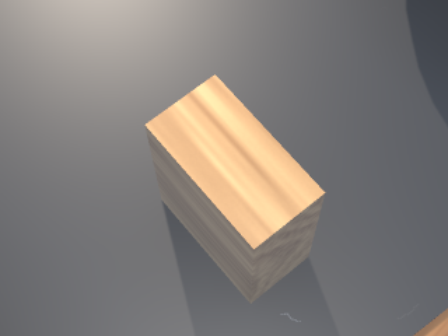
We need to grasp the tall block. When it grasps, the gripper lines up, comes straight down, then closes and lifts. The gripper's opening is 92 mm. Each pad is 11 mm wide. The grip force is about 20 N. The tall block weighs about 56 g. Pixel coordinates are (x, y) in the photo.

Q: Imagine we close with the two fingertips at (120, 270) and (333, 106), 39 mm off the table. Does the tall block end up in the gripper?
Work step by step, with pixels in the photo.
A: Way in: clear.
The fingers overlap it by 25 mm from their tips.
Width at the pads: 27 mm
Once gripped, the pads press on it head-on.
Weight: about 56 g
Center of mass: (233, 196), 2 mm horizontally from the middle of where it's gripped
The pads can hold that.
Answer: Yes
